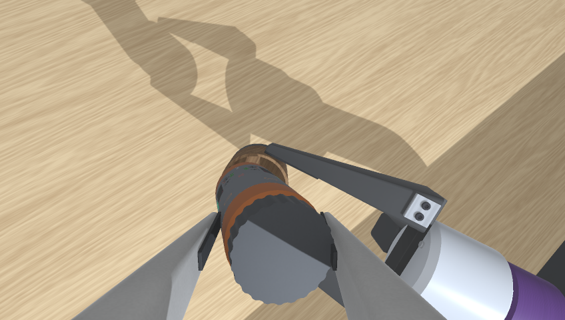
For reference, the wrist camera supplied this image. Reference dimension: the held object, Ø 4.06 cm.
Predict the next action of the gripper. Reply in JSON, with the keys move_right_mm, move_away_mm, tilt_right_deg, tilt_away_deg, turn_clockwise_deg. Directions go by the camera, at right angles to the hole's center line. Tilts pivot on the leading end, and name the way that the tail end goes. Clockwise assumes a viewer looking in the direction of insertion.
{"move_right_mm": 4.1, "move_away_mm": -2.1, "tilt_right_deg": -12, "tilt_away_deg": 9, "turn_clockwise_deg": 0}
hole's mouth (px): [254, 187]
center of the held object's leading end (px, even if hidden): [246, 192]
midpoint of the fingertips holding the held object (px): [270, 218]
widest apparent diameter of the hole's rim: 64 px
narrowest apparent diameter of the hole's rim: 60 px
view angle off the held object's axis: 15°
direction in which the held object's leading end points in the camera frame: [-0.24, -0.12, 0.96]
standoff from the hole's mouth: 7.6 mm
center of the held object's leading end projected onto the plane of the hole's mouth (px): [247, 188]
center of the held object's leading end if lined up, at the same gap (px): [253, 190]
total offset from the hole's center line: 4.6 mm
